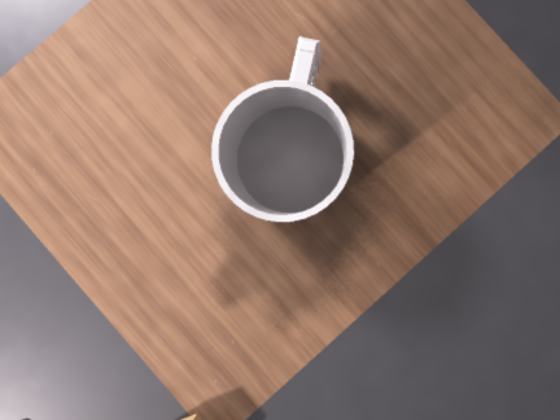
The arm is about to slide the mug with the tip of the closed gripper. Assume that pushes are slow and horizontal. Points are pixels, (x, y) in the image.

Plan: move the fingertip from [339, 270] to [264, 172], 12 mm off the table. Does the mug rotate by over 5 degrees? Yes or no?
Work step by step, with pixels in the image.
In the image, it goes mostly up.
The center of mass is at [289, 146].
The push's line passes left of the center of mass.
Pushing up, left of the center of mass, turns it clockwise.
Answer: Yes
